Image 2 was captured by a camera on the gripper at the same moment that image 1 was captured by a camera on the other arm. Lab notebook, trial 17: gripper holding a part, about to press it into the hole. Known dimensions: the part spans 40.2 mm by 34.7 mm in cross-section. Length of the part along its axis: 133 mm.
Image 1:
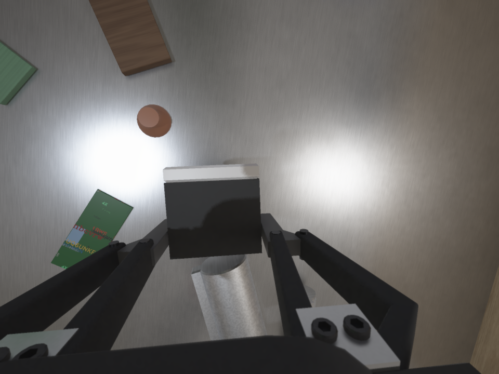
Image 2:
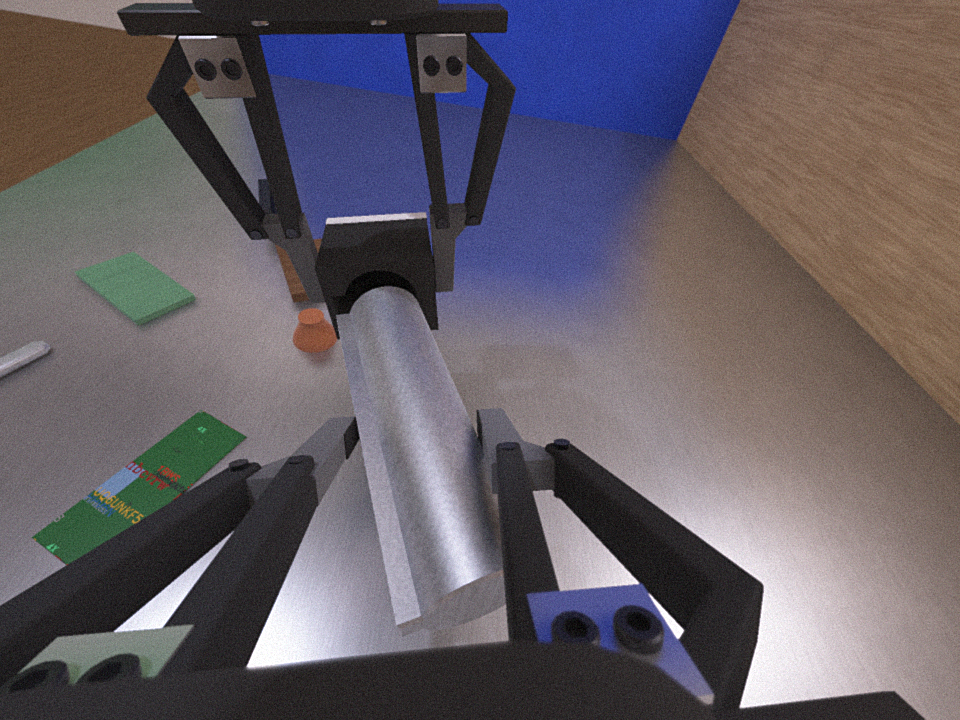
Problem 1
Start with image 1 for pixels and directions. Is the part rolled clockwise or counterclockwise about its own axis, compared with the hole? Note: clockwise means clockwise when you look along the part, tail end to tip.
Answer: Clockwise
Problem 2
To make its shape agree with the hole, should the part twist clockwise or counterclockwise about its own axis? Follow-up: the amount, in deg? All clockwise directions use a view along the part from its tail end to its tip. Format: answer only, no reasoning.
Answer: Counterclockwise, 6.3 degrees
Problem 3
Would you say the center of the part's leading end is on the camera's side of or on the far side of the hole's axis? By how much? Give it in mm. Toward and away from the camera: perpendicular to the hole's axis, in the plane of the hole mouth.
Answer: Camera's side, 0.6 mm
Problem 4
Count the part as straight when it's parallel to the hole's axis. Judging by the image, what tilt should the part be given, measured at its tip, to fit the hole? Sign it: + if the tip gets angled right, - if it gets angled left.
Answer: 11.5°
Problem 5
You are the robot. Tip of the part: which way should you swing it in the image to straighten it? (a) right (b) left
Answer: a
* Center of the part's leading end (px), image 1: [222, 260]
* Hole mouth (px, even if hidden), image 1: [219, 242]
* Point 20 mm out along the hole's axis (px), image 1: [220, 269]
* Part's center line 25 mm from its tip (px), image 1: [231, 291]
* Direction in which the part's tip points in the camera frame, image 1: [-0.24, -0.96, -0.12]
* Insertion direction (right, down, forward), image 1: [-0.04, -0.99, -0.10]
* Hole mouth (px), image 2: [382, 301]
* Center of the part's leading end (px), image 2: [385, 315]
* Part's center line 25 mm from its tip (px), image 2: [396, 347]
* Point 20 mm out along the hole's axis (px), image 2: [381, 325]
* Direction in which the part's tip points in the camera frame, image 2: [-0.35, -0.66, 0.66]
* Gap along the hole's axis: 12.8 mm
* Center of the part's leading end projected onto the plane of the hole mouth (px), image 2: [385, 300]
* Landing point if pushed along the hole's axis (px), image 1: [222, 242]
